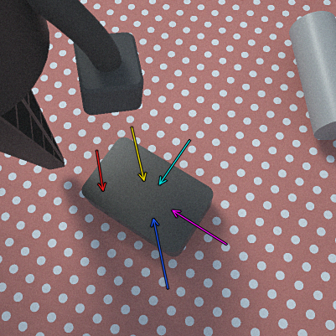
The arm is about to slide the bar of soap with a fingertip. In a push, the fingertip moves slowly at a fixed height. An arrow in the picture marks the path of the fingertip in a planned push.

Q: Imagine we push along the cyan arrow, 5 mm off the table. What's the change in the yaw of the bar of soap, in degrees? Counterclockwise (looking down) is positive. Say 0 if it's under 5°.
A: 0
